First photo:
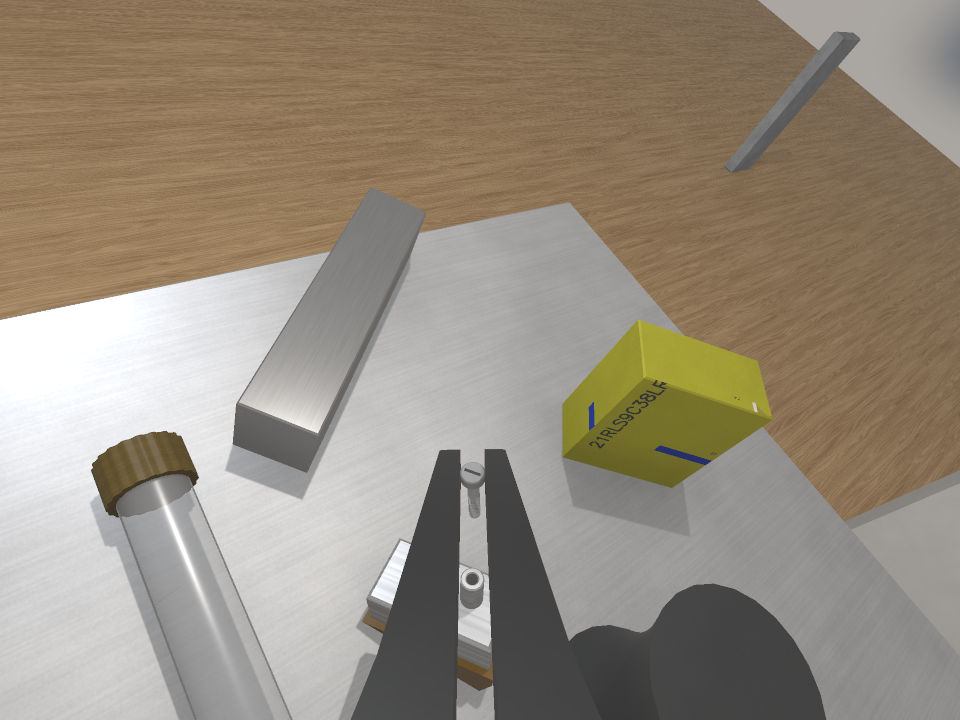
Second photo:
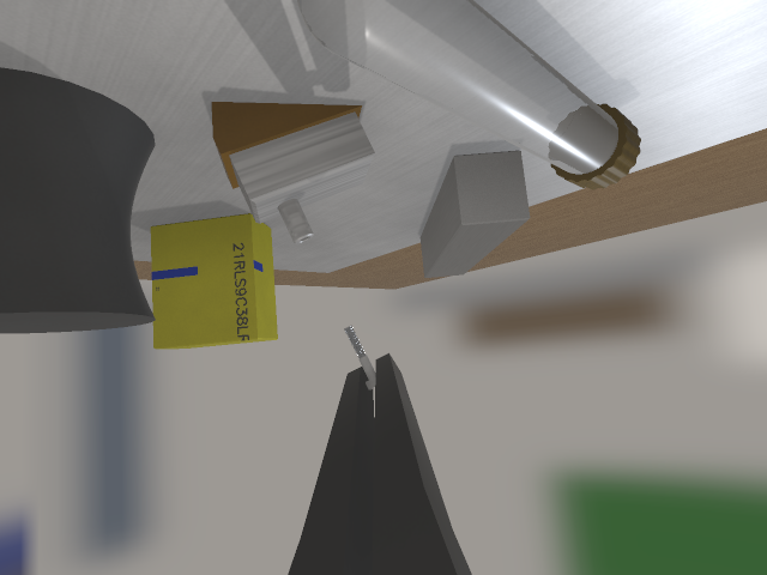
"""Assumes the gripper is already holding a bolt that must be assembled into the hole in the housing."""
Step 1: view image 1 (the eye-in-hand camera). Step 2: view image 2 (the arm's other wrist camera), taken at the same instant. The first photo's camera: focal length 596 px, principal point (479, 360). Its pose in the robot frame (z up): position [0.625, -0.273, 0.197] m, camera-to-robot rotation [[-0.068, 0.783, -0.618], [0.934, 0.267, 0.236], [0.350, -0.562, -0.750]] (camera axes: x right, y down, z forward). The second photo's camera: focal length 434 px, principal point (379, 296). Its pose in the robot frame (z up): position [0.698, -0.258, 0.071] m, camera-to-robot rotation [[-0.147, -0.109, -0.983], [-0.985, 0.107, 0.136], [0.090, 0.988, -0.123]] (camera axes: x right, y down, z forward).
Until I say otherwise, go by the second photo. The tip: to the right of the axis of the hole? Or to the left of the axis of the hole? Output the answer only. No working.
Right
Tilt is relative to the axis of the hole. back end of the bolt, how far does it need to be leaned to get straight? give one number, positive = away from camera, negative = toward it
+5.4°
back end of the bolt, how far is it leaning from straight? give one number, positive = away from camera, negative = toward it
-5.4°
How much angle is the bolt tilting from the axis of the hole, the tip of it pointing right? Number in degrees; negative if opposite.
-1.1
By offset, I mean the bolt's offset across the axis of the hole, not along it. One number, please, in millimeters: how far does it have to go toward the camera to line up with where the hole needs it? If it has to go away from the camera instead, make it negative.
+2.7 mm
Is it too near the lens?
No
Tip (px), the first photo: (474, 513)
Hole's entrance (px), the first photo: (472, 578)
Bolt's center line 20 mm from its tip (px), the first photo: (472, 473)
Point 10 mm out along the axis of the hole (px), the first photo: (472, 562)
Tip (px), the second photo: (347, 327)
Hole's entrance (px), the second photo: (304, 239)
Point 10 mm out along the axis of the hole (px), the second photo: (317, 268)
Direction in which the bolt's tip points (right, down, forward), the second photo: [-0.45, -0.88, 0.14]
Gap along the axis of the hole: 3.08 cm
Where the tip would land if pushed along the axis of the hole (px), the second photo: (307, 240)
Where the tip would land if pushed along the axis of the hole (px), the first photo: (472, 569)
